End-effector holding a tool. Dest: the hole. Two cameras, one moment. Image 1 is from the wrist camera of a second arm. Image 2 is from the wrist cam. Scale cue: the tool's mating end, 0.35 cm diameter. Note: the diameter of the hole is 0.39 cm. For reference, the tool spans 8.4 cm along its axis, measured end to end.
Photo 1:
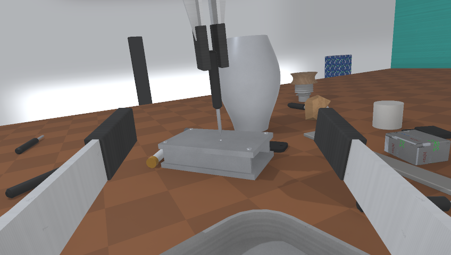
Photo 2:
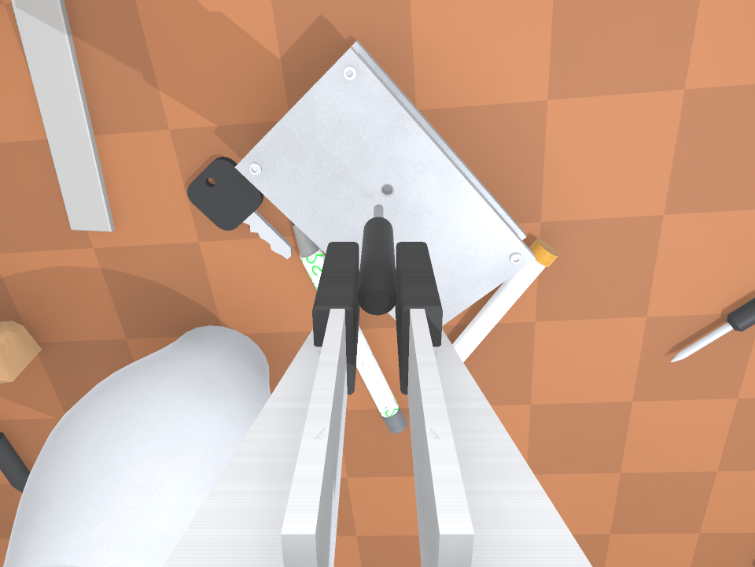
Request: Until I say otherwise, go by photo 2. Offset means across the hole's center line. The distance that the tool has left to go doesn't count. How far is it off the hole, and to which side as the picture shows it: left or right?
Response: 2.4 mm to the left
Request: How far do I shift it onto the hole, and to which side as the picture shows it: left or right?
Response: 2.4 mm to the right
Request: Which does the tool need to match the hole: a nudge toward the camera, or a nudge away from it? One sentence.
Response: It needs a nudge toward the camera.
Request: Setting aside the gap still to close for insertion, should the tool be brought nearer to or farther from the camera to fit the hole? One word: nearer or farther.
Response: nearer
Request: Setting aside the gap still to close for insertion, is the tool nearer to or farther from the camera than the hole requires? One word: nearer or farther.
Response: farther
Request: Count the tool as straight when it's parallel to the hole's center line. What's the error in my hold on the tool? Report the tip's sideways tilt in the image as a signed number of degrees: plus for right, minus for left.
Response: -2°
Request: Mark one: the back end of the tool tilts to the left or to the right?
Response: right
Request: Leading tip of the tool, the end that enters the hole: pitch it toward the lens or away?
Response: Toward the lens
